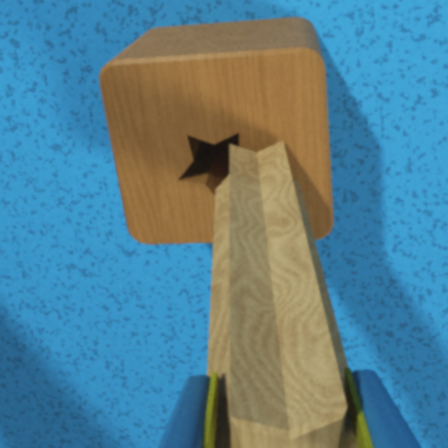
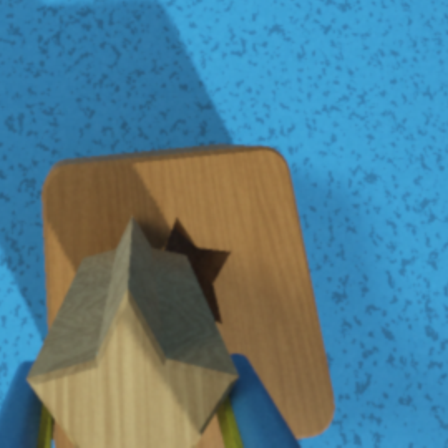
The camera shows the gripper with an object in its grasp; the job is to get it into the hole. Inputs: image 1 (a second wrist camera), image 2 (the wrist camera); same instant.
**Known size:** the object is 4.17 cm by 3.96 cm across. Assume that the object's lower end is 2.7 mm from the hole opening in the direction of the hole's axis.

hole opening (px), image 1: (217, 166)
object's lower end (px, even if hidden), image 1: (257, 173)
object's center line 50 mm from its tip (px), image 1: (265, 249)
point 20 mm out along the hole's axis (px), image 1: (210, 190)
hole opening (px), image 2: (184, 276)
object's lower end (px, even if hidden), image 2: (135, 275)
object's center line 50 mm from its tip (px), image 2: (134, 313)
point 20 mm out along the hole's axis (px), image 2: (195, 290)
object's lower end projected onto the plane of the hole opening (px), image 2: (134, 273)
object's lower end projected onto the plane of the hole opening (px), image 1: (257, 170)
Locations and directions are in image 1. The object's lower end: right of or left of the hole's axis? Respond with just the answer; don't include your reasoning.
right
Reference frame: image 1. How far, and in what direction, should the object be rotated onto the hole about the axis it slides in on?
3 degrees counterclockwise
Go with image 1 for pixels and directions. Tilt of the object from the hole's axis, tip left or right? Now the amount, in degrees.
left, 7°
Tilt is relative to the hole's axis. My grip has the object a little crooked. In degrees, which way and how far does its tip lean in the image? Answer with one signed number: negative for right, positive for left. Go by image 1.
7°
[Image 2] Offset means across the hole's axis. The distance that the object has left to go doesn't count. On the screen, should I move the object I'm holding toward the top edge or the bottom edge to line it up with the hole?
bottom
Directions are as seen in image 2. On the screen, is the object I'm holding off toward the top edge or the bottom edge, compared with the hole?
top
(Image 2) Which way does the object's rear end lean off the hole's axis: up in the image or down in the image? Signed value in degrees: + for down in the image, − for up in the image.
-1
